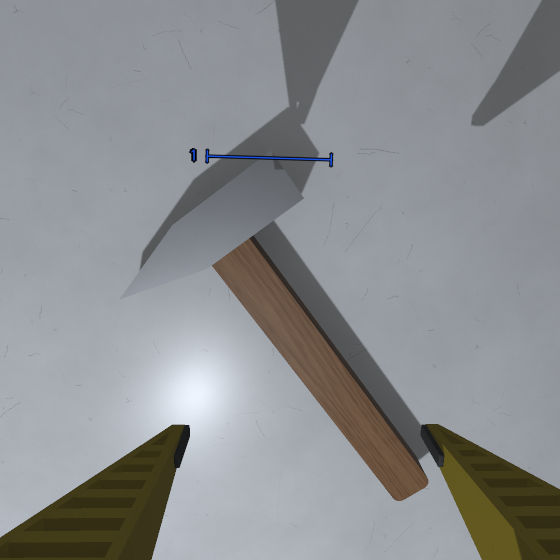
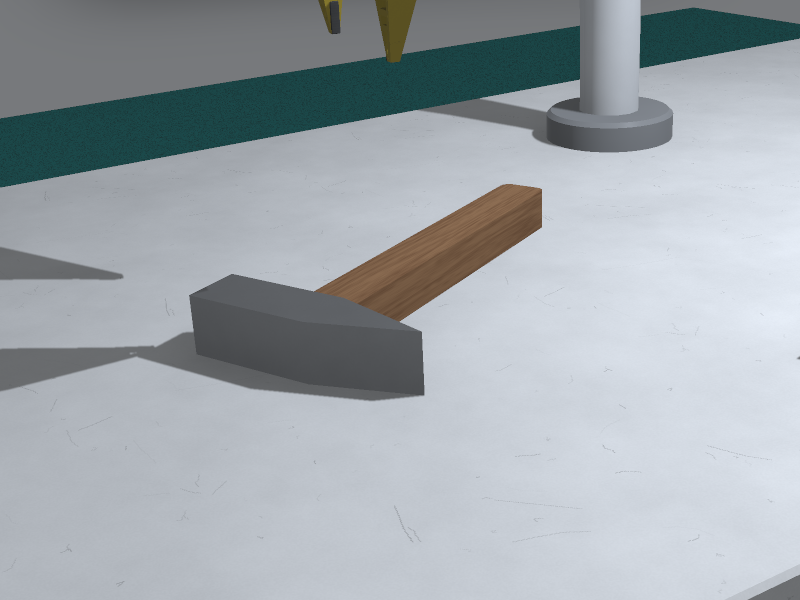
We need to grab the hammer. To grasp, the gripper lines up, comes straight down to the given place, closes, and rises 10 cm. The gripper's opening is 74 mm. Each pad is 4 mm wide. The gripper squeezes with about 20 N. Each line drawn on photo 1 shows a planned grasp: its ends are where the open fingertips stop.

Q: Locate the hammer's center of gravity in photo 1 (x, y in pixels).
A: (233, 241)
